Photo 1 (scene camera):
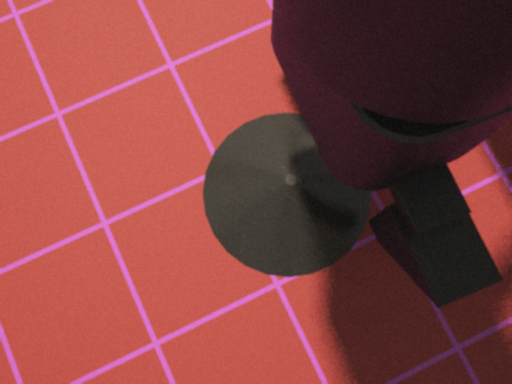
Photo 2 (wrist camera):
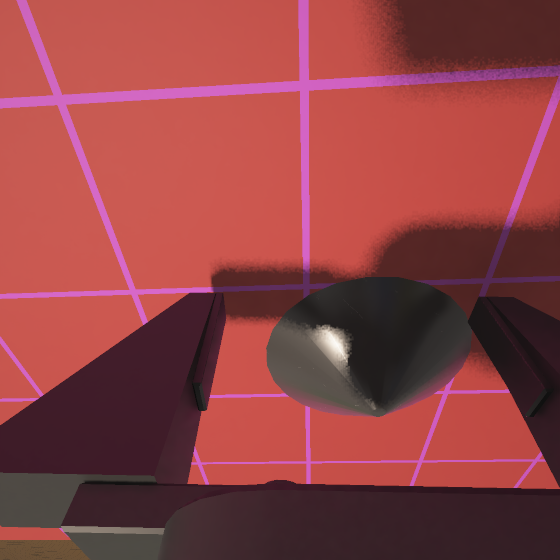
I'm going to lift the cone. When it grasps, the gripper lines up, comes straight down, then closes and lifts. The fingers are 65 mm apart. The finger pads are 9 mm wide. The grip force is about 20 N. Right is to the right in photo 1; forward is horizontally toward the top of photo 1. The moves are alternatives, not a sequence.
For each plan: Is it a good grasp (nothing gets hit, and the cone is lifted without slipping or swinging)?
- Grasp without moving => No.
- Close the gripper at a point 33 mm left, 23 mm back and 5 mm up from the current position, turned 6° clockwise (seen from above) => No.
